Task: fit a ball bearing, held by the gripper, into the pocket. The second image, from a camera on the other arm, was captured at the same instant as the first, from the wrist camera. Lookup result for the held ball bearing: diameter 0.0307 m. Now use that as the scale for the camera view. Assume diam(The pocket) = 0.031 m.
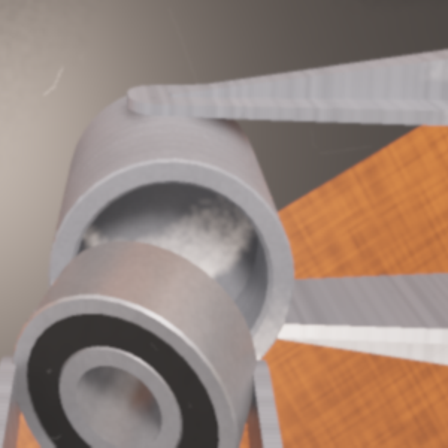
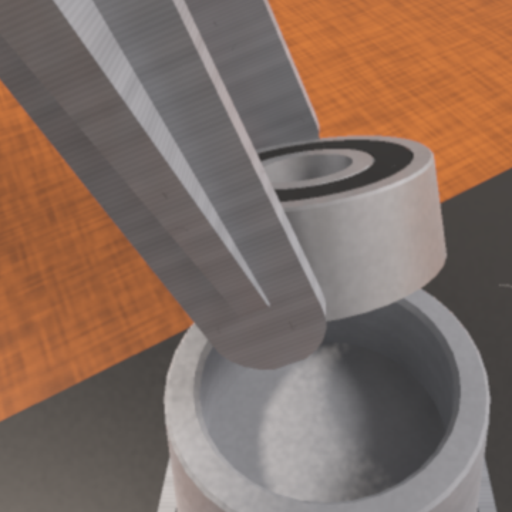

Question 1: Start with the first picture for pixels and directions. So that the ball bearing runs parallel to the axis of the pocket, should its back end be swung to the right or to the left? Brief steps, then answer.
Leading end at [148, 341]
10 mm back along its center line: [122, 397]
If it were straight, that would be at [149, 391]
The difference has a component of 27.1 px to the left
At about 7.84 px/mm, that's 27.1 / 7.84 = 3.5 mm
Its back end leans asin(3.5 / 10) = 20° that way, so its leading end points to the right
Answer: Right
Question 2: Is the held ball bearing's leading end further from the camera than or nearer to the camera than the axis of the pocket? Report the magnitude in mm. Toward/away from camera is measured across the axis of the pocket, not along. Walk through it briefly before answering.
The first picture: leading end at [148, 341], pocket at [171, 280]
The second picture: leading end at [317, 262], pocket at [327, 371]
Let g be the gap along the axis, d the offset away from the first picture's camera, and s the offset to the right in the first picture
s ≈ -3.8 mm
In the first picture it looks 7.5 mm out along the axis: 0.5 g + 0.86 d + 0.02 s = 7.5
In the second picture it looks 11.8 mm out along the axis: 0.66 g - 0.07 d - 0.75 s = 11.8
Solving: g = 13.7 mm, d = 0.9 mm
Answer: Further, 0.9 mm
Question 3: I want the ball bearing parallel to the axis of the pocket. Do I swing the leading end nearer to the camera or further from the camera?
Further
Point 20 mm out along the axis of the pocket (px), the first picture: [177, 364]
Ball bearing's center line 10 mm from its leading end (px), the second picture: [306, 181]
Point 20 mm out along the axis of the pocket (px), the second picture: [327, 241]
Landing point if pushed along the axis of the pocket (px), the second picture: [318, 347]
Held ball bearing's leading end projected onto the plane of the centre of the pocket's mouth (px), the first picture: [147, 286]
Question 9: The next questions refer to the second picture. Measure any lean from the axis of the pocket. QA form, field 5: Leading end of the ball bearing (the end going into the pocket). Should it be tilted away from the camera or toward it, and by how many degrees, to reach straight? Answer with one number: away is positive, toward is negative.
20°
